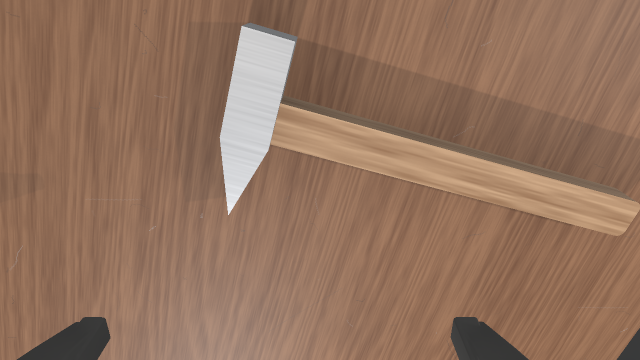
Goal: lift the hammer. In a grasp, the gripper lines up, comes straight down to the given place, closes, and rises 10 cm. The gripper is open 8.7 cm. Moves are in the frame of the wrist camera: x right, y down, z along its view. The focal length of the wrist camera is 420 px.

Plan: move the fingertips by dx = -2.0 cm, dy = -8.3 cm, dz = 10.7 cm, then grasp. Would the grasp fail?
No

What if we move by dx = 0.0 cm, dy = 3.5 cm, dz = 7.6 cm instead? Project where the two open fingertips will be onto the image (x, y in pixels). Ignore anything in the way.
[196, 345] and [396, 345]

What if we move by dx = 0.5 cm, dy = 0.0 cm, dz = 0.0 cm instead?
[127, 327] and [469, 327]
